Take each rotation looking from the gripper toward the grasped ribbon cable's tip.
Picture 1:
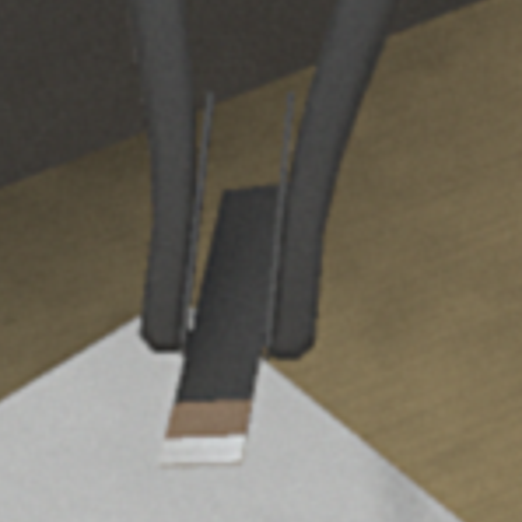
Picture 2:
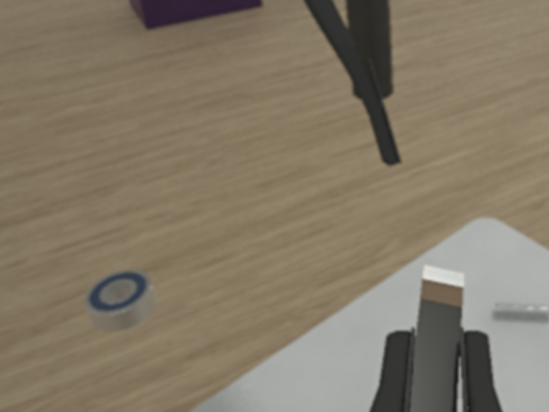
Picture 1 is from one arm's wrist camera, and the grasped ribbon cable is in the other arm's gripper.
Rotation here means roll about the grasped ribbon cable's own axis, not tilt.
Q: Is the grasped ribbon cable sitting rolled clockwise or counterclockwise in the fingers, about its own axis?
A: Clockwise
